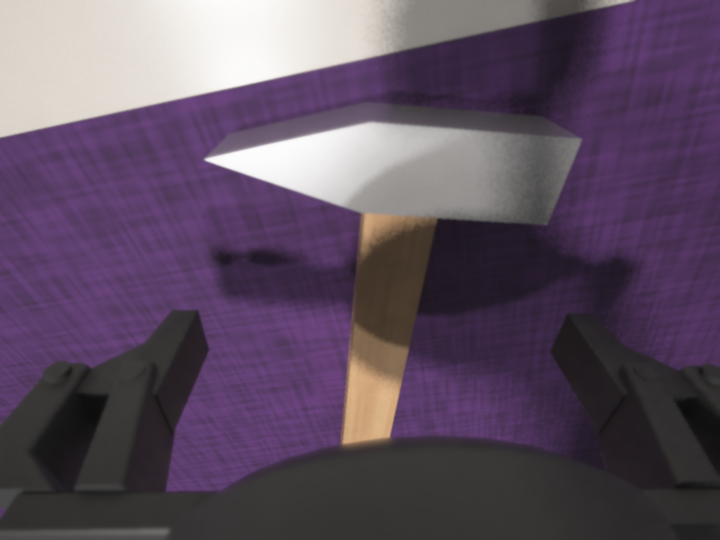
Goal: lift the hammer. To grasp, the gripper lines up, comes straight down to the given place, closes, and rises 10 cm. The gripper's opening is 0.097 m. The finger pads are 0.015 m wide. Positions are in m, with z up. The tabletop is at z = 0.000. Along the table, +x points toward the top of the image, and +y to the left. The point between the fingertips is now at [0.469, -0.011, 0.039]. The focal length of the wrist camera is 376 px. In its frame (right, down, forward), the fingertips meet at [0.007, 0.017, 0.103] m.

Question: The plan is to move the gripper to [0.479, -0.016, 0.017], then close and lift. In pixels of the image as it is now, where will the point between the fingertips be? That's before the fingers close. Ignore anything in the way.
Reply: [395, 257]

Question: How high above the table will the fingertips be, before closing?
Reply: 0.017 m

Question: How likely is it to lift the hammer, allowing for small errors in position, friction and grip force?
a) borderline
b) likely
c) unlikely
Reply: a
